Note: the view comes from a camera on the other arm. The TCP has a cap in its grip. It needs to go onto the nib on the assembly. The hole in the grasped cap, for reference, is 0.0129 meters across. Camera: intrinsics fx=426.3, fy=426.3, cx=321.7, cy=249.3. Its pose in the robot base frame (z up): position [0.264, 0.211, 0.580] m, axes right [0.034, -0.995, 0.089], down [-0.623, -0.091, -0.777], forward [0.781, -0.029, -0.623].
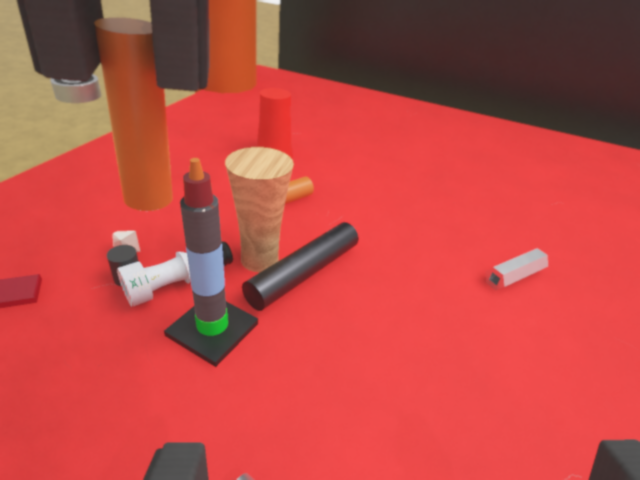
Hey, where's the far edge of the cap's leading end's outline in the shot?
[147, 186]

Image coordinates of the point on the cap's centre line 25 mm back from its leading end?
[139, 125]

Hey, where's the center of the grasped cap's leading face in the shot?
[148, 198]

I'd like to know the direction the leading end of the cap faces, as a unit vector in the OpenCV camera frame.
[-0.15, 0.77, 0.62]

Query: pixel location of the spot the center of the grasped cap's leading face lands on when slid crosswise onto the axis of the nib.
[194, 158]

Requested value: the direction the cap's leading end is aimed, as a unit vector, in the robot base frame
[0.00, 0.06, -1.00]

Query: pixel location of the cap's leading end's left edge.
[123, 199]

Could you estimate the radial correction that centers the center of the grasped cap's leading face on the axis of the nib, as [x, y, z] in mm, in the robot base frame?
[30.1, -7.0, 0.0]

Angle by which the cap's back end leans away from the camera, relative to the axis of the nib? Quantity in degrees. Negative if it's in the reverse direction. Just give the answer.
-1

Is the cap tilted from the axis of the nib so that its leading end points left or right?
left

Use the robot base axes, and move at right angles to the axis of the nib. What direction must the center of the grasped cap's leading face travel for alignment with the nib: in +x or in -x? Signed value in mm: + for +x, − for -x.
30

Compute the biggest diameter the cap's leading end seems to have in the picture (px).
49

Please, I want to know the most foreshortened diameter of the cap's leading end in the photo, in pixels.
25

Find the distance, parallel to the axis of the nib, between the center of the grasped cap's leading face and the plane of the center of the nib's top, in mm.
1 mm

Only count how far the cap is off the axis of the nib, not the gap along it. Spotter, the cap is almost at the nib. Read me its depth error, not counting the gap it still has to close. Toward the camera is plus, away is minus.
+26 mm

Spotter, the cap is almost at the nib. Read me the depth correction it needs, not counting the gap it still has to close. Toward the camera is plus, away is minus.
-26 mm

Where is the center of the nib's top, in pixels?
[194, 160]

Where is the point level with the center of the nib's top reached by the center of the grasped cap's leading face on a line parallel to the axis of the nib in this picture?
[148, 200]

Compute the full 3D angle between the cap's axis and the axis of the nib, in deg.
4

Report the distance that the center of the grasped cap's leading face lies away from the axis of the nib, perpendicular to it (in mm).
31
